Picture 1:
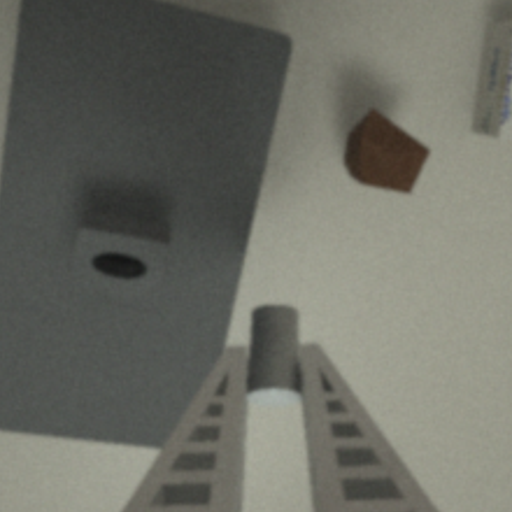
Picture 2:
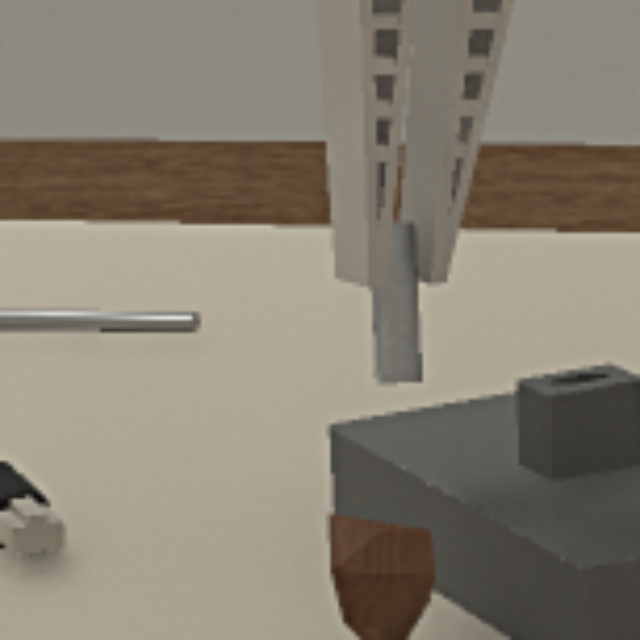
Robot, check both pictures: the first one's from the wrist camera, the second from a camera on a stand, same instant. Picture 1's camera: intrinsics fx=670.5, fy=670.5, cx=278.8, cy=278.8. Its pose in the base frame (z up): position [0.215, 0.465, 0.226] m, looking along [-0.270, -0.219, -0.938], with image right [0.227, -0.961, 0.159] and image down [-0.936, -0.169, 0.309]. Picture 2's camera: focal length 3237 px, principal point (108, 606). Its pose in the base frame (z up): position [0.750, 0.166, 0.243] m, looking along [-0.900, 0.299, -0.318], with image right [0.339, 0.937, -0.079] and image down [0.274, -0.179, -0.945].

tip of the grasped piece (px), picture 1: (275, 312)
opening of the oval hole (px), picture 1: (119, 265)
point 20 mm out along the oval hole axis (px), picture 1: (113, 292)
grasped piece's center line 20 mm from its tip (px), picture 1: (274, 360)
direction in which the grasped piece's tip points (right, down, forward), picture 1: [0.00, -0.50, 0.87]
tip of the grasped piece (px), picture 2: (399, 383)
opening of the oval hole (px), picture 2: (580, 379)
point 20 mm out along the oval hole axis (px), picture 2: (577, 285)
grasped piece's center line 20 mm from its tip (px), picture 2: (394, 285)
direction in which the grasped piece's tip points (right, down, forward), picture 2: [0.06, 1.00, 0.06]
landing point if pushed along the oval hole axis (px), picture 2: (400, 405)
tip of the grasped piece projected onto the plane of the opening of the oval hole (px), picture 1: (272, 305)
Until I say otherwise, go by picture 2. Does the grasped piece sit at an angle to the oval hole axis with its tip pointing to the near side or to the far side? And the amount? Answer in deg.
15 deg to the near side
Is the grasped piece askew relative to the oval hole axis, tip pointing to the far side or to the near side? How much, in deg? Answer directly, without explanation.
15 deg to the near side
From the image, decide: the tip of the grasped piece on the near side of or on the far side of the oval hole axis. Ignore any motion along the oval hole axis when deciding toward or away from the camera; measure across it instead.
near side
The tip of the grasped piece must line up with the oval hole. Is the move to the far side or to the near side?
far side
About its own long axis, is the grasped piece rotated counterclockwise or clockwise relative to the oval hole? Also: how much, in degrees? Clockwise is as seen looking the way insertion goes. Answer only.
14 deg counterclockwise
